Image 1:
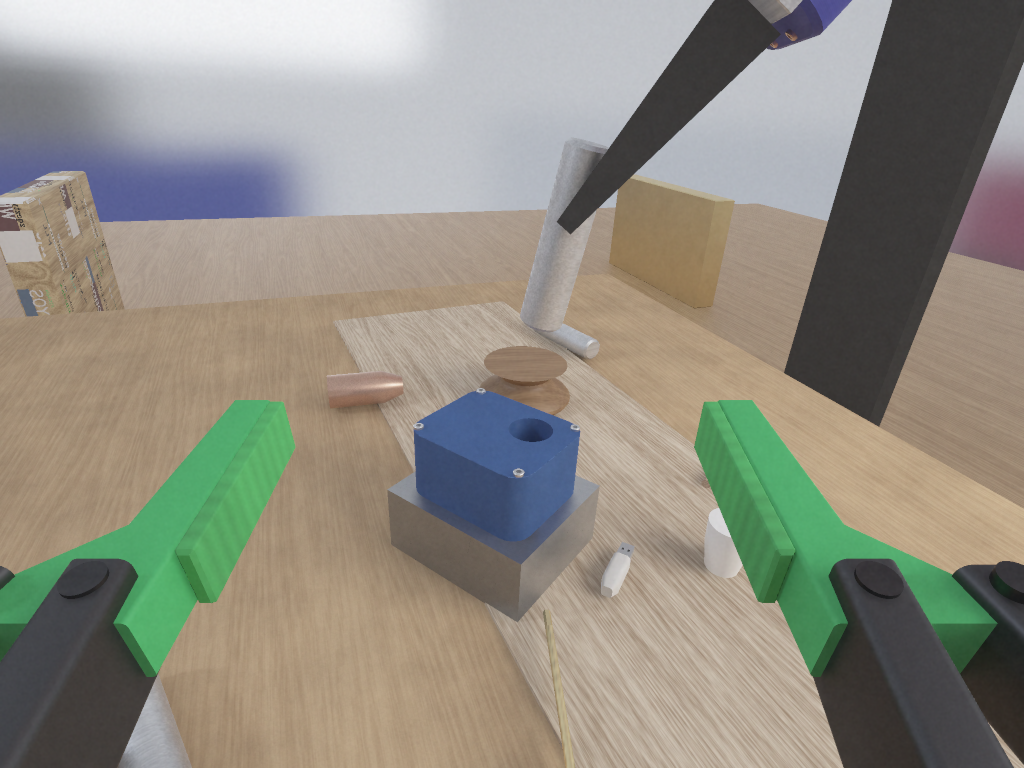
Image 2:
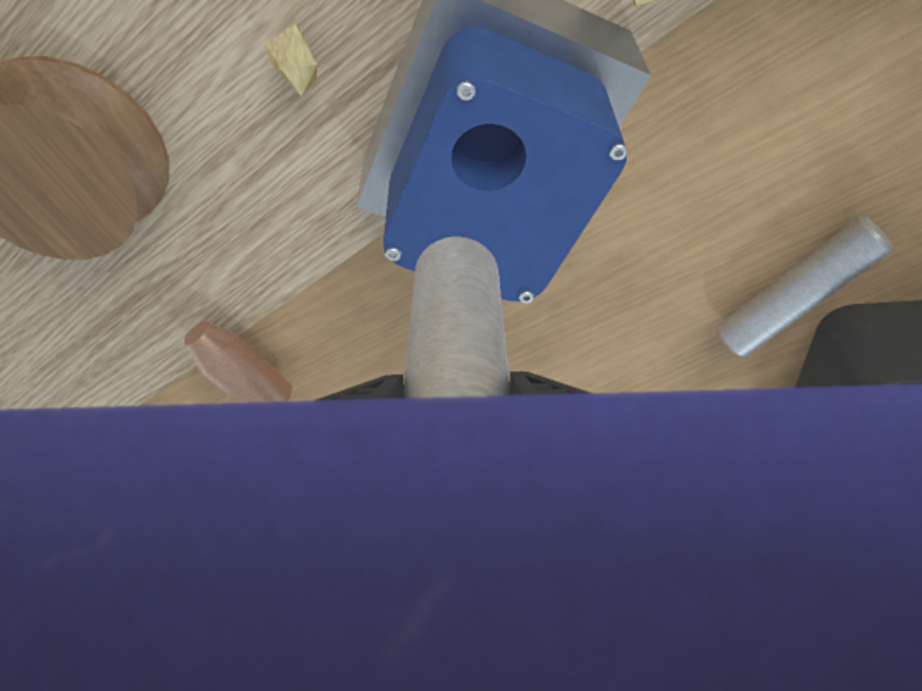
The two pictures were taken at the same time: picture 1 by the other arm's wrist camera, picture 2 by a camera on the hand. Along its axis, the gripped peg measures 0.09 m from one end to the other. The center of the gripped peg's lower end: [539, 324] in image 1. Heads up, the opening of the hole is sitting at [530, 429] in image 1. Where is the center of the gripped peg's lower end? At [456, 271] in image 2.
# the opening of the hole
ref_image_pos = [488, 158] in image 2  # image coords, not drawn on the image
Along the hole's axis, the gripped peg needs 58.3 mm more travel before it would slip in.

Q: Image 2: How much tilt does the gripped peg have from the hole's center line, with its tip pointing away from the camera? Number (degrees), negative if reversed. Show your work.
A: Tip at [456, 271]
50 mm back along its center line: [456, 379]
If it were straight, that would be at [458, 411]
The difference has a component of 29.0 px nearer to the camera
At about 3.02 px/mm, that's 29.0 / 3.02 = 9.6 mm
Its rear end leans asin(9.6 / 50) = 11° that way, so its tip points further from the camera
Answer: 11

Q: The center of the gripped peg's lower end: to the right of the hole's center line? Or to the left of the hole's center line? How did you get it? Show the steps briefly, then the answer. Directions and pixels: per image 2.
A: Tip at [456, 271], hole at [488, 158]
Gap along the axis ≈ 58.3 mm
Pushed straight in, it lands at [454, 160]
Its miss has a component of 33.9 px to the left
Scale that way ≈ 3.03 px/mm
Offset = 33.9 / 3.03 = 11.2 mm
Answer: Left
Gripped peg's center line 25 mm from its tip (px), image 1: [552, 279]
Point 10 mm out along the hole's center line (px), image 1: [531, 414]
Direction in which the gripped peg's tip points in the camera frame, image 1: [-0.23, 0.85, 0.48]
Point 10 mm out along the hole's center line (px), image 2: [489, 174]
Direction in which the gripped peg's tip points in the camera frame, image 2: [-0.01, -0.55, 0.84]
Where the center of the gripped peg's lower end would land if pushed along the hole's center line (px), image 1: [533, 419]

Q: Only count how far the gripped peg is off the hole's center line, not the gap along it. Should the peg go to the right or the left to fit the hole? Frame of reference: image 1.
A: It should go to the left.
